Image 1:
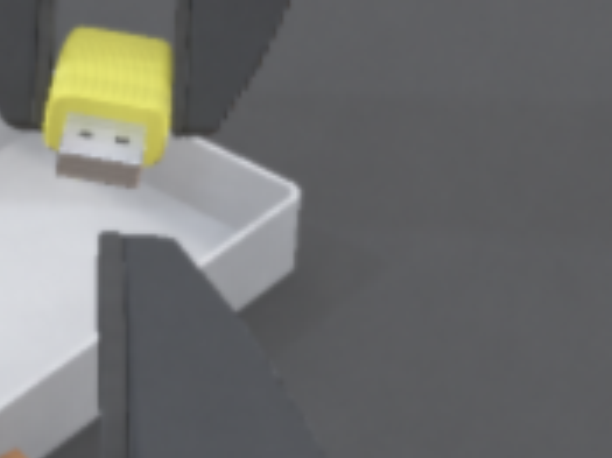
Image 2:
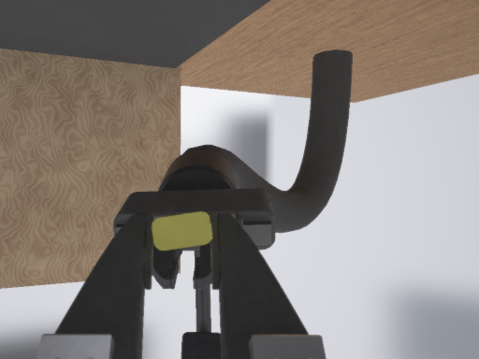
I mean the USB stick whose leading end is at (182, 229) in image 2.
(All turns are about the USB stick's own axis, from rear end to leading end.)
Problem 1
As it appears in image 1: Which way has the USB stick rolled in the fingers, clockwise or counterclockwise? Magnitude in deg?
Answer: clockwise, 9°

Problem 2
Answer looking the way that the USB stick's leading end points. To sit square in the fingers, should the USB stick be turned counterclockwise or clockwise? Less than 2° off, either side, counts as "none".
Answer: clockwise
